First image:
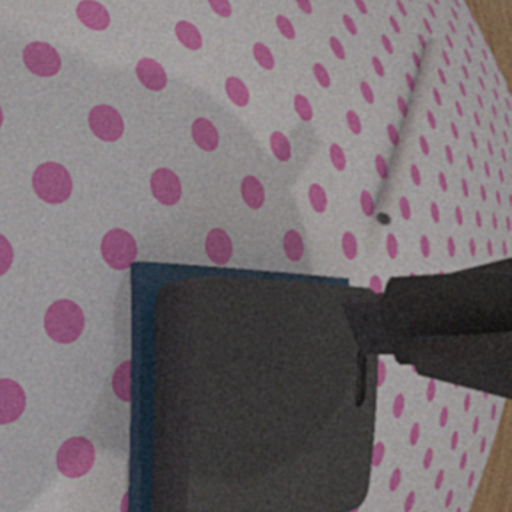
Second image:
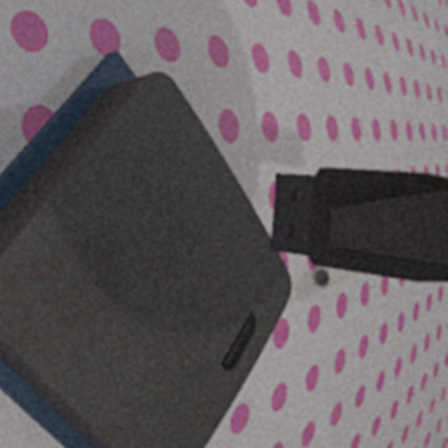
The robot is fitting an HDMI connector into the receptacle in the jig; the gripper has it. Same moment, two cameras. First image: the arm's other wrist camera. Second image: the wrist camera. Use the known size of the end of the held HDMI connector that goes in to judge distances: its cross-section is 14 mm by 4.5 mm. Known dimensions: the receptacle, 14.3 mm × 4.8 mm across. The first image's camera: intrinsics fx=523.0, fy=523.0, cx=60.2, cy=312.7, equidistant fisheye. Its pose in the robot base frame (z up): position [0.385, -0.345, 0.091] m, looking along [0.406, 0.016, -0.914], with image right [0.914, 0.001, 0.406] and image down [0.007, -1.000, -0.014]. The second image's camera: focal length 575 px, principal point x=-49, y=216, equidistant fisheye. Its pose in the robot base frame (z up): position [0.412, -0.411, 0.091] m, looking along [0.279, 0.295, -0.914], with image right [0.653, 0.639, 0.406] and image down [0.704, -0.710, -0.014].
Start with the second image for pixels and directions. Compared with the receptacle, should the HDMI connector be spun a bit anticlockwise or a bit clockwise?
clockwise

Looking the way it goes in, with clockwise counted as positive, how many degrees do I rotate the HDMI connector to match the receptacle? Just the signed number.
+44

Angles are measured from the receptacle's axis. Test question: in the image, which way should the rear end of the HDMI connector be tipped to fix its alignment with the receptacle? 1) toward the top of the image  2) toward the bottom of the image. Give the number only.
1

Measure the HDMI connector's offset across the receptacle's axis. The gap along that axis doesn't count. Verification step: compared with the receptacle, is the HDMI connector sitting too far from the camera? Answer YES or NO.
NO

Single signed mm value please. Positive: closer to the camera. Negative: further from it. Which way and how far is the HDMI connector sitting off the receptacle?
10.6

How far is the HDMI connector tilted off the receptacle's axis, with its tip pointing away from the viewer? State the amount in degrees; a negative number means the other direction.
-7

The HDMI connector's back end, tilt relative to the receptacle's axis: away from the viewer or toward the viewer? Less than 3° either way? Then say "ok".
Away

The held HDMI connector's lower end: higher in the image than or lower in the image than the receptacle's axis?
Higher

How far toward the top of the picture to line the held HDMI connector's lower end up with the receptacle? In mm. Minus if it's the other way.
-26.2
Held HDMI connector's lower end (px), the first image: x=354, y=321
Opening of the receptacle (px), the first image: x=361, y=378
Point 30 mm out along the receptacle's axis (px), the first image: x=467, y=387
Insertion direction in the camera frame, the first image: [-0.41, 0.01, 0.91]
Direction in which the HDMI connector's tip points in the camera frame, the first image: [-0.54, 0.02, 0.84]
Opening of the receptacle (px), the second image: x=240, y=343
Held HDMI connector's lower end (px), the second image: x=278, y=211
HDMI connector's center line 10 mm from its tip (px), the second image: x=325, y=216
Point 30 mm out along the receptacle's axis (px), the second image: x=364, y=365
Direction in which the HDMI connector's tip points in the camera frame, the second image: [-0.50, -0.09, 0.86]
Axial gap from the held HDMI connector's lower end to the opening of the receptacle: 13.7 mm
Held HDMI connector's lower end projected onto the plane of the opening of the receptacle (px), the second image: x=222, y=213
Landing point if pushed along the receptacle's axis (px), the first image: x=303, y=322
